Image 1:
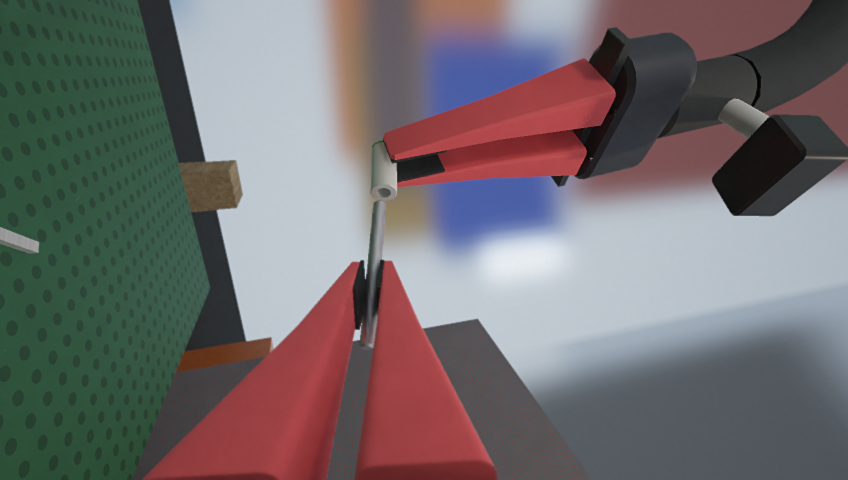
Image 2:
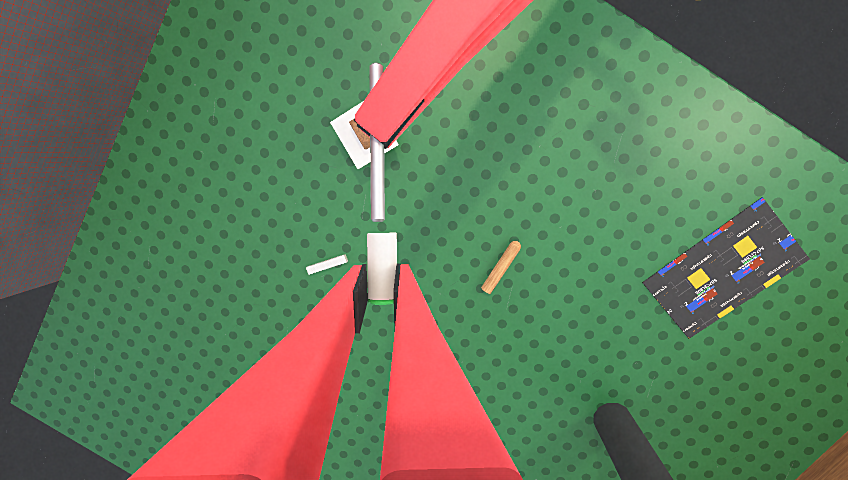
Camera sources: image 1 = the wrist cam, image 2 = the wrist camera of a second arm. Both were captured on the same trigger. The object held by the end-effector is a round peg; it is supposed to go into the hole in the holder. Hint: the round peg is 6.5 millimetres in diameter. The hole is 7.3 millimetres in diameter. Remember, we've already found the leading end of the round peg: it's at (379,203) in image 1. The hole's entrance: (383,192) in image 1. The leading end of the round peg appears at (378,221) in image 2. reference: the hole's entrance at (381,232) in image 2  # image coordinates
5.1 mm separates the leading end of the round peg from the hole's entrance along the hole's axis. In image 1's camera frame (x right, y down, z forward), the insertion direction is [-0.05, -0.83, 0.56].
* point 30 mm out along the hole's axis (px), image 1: (383,242)
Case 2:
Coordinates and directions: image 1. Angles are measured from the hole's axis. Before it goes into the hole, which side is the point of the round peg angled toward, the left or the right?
It's angled toward the right.
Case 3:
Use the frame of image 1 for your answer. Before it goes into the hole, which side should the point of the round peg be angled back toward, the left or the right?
It should be angled back toward the left.
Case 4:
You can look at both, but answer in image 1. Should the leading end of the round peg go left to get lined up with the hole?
no
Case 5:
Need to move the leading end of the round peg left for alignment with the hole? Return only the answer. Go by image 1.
no
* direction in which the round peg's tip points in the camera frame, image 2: [0.01, 1.00, -0.04]
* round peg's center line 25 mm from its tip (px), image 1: (376,245)
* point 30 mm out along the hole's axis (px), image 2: (381,166)
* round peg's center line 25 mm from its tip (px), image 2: (377,167)
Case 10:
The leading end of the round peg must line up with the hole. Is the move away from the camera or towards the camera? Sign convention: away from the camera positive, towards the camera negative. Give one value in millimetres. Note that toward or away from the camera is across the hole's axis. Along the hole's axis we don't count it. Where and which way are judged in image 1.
-2
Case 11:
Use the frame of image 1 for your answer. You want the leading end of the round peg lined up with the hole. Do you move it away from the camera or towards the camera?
towards
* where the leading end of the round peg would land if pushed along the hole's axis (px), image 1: (379,195)
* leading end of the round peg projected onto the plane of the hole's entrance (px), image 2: (378,232)
